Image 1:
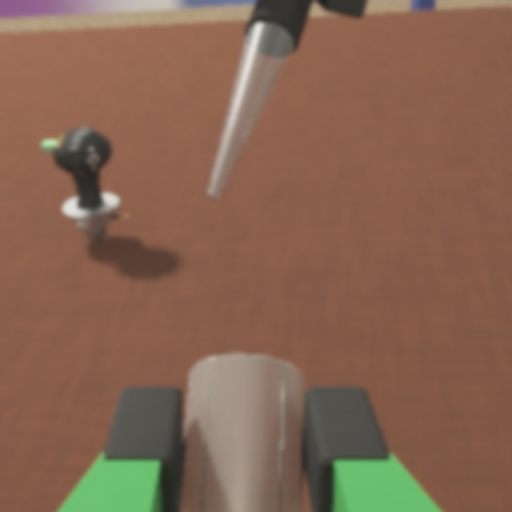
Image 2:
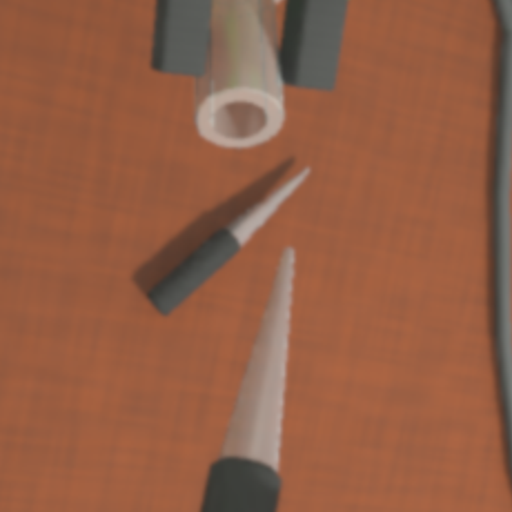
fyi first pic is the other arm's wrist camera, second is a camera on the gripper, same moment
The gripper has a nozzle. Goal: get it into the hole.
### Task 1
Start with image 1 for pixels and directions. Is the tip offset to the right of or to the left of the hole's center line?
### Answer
Left

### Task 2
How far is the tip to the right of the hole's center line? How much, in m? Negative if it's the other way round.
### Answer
-0.007

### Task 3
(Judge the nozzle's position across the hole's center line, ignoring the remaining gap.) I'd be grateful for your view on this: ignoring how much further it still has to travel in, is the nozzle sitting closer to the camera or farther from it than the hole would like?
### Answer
closer

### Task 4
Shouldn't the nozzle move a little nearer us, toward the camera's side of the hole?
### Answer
No

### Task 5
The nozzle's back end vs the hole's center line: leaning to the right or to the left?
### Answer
Right

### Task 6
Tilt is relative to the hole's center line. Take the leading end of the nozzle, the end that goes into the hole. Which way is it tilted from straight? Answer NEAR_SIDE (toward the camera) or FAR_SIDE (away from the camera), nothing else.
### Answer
NEAR_SIDE
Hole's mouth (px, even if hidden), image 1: (247,375)
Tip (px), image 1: (212,198)
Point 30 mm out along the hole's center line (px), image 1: (256,193)
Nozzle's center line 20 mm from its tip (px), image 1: (246,105)
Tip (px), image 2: (288,250)
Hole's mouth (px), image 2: (239,120)
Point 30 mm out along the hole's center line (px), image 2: (245,267)
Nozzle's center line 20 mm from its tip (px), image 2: (267,361)
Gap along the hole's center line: 0.027 m
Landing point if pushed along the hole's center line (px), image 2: (279,118)
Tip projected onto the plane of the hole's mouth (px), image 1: (197,366)

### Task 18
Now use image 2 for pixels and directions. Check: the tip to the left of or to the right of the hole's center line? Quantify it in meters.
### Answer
0.007 m right

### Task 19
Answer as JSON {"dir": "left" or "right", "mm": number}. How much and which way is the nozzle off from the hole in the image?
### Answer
{"dir": "right", "mm": 7}
